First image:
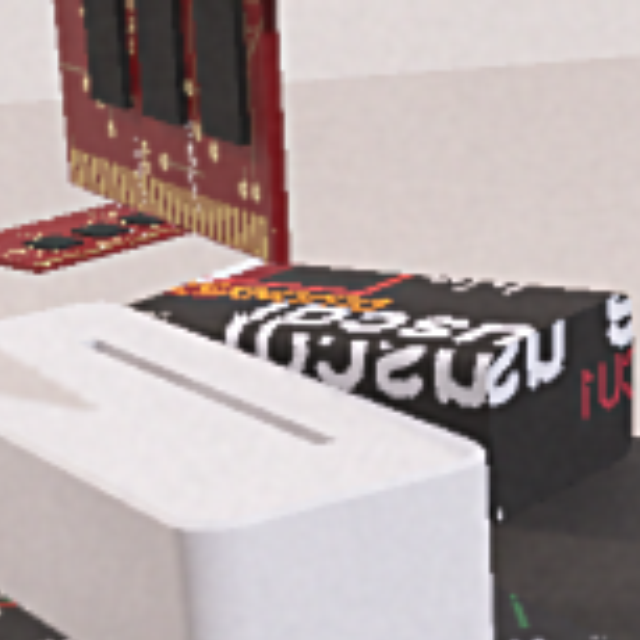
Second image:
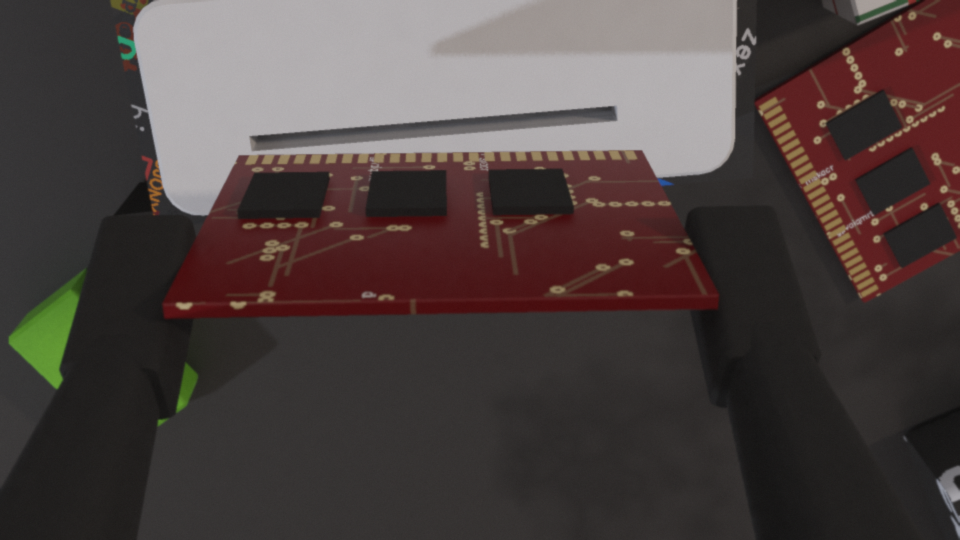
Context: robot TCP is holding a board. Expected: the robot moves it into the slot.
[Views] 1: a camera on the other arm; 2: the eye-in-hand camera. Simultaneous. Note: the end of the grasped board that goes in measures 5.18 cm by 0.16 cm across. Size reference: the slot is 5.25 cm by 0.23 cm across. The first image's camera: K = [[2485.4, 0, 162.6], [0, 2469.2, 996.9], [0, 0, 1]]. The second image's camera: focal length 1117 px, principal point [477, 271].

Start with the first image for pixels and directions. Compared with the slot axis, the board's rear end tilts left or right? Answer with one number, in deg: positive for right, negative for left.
1
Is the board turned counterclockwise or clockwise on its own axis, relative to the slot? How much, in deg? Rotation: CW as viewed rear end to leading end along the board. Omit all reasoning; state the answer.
4° clockwise
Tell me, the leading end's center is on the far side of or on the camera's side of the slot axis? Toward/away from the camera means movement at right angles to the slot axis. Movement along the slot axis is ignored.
Far side
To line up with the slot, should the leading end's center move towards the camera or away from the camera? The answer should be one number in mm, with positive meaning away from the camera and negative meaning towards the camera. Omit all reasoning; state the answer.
-0.8
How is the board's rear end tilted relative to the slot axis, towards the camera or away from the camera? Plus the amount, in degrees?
1° away
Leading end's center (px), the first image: [171, 221]
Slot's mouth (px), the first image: [197, 387]
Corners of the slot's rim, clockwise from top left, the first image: [76, 342], [95, 338], [339, 440], [317, 445]
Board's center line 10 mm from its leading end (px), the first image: [163, 114]
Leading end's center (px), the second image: [441, 157]
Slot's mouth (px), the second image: [433, 128]
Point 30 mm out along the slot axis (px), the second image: [432, 197]
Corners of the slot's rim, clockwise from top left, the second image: [249, 136], [617, 105], [617, 121], [251, 151]
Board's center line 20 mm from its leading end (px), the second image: [442, 214]
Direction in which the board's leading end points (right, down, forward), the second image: [-0.03, -0.41, 0.91]
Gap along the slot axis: 16.2 mm
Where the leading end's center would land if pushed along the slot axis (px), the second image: [441, 124]
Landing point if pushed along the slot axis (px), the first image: [187, 386]
